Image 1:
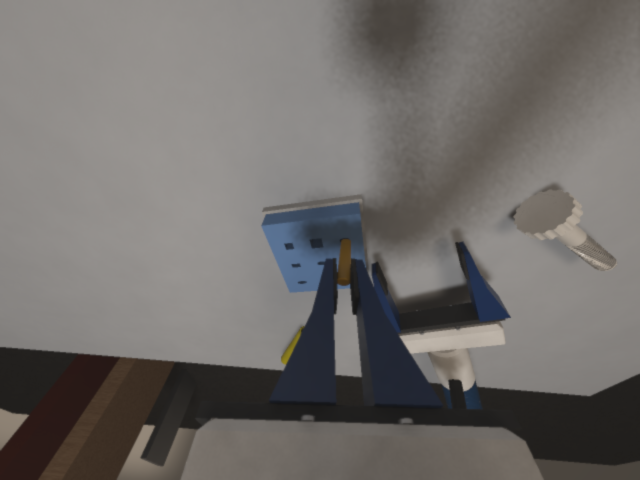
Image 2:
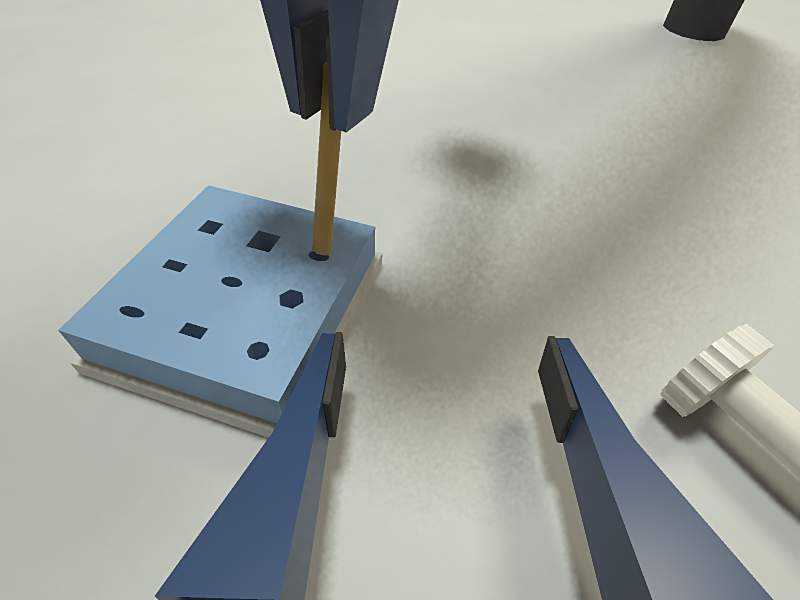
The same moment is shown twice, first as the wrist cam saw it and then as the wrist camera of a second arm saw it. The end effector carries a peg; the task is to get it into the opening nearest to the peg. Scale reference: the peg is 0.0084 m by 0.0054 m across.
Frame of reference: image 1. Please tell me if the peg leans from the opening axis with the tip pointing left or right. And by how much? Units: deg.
right, 2 deg
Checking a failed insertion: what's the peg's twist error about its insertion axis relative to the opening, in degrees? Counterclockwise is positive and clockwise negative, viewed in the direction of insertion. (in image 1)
-11°
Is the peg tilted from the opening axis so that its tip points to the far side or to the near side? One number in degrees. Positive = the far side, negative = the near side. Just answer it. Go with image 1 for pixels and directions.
20
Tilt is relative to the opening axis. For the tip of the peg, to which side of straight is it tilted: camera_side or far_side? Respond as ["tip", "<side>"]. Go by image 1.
["tip", "far_side"]
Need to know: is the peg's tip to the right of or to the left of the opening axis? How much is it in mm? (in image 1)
right, 1.1 mm
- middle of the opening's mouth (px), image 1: [344, 240]
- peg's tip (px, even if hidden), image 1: [346, 241]
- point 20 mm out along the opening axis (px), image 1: [345, 256]
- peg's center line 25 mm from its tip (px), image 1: [345, 253]
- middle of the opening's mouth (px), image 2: [318, 255]
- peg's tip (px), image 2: [321, 252]
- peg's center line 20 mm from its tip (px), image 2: [324, 204]
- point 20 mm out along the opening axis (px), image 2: [314, 216]
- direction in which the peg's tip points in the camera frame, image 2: [-0.15, 0.86, 0.48]
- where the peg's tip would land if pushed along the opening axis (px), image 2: [321, 256]
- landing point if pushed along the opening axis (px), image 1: [346, 240]
